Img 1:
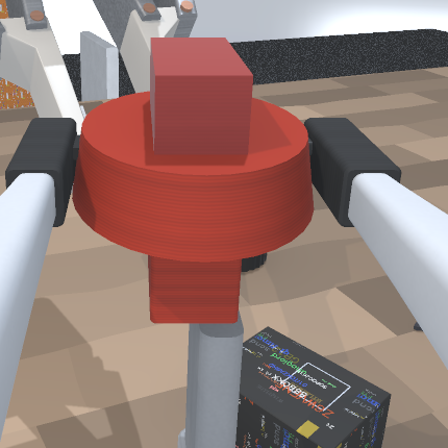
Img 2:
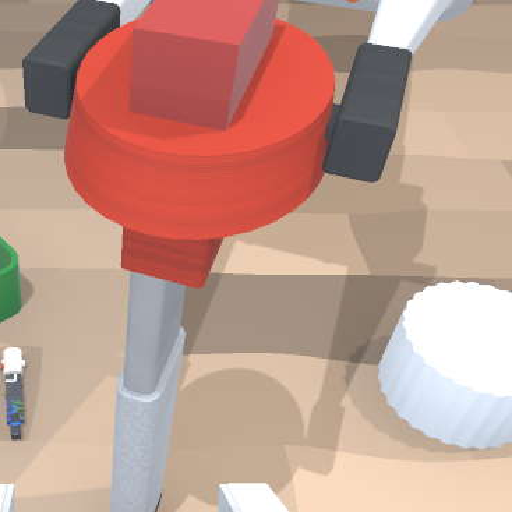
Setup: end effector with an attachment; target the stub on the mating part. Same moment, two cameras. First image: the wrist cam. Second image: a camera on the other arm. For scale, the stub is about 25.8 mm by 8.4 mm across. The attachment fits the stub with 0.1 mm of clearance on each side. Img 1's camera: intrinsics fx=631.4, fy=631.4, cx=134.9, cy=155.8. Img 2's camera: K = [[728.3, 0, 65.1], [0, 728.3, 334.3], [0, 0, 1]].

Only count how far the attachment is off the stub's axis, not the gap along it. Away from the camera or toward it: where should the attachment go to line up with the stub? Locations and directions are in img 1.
Toward it
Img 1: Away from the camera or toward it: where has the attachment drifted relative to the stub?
Away from it
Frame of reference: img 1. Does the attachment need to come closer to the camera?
Yes.
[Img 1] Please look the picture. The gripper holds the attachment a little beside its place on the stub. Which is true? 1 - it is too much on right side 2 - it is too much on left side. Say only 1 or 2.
2
